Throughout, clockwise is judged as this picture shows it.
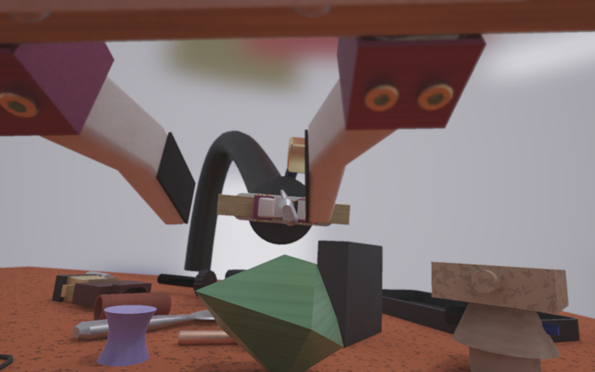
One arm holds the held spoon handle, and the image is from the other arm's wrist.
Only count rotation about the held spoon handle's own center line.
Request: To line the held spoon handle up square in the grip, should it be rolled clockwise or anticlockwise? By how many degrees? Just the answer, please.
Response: Clockwise, 27°
